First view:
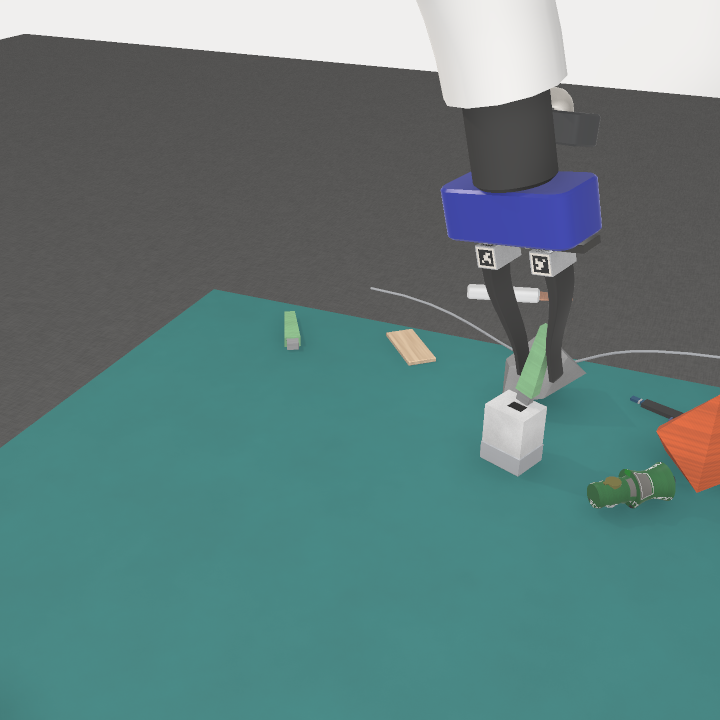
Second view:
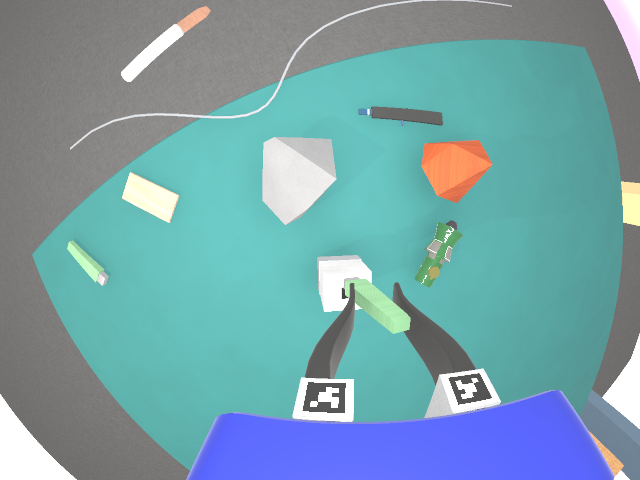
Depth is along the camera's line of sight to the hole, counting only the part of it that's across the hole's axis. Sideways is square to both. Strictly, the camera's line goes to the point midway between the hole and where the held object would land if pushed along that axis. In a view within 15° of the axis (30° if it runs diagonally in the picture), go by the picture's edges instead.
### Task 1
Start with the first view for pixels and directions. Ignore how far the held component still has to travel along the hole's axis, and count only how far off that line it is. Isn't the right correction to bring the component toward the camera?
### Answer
Yes
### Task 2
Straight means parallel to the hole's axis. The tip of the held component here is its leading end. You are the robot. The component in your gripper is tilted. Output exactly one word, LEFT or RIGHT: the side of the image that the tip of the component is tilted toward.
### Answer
LEFT
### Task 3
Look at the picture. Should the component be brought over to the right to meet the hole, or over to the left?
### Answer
left
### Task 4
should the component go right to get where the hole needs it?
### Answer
no
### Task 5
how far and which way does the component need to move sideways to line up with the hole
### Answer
4.6 mm left
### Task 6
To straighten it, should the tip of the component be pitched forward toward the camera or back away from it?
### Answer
The tip should be pitched forward toward the camera.
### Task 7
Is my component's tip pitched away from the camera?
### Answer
Yes.
